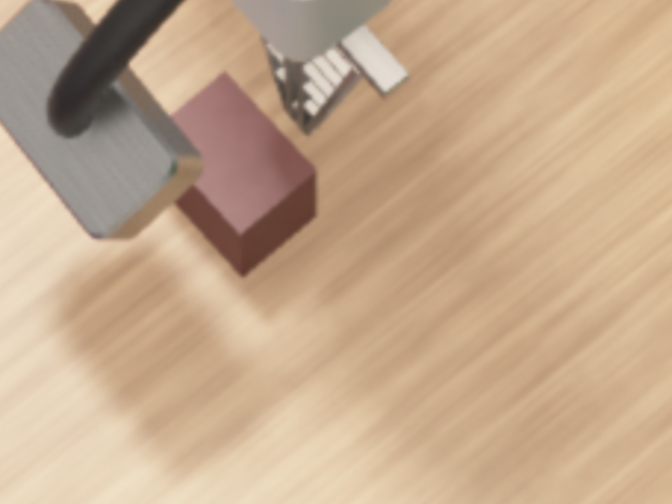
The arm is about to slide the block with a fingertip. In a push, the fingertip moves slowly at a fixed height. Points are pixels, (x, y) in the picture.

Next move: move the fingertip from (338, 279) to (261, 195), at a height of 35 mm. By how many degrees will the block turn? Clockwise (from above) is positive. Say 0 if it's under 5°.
0
